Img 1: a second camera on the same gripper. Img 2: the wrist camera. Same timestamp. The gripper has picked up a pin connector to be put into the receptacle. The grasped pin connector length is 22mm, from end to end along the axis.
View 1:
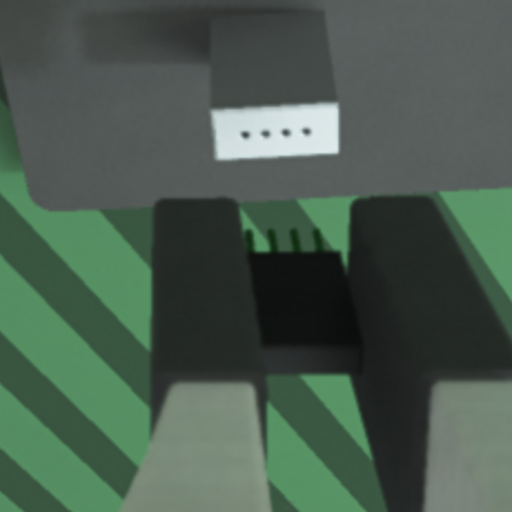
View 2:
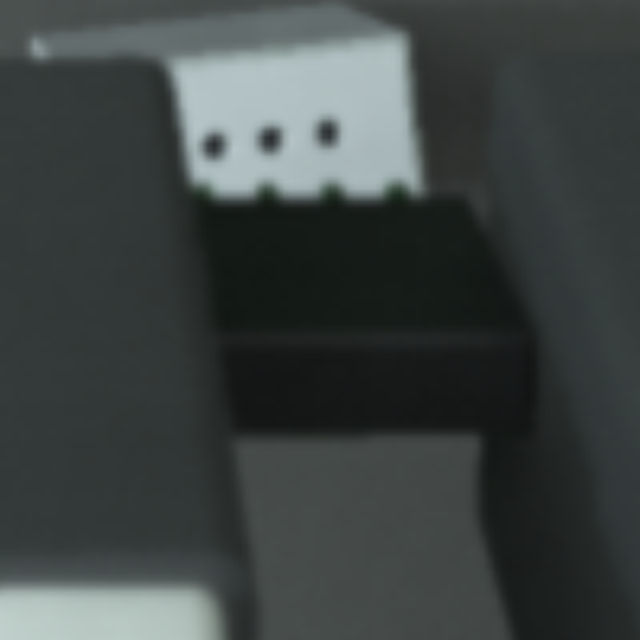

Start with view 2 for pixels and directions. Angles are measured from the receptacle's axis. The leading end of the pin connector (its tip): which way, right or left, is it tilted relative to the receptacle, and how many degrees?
Right, 2°
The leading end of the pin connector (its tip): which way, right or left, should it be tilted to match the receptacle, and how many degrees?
Left, 2°
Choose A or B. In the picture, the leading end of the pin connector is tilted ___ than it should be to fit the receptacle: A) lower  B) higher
B
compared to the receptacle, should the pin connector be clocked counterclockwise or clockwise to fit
counterclockwise
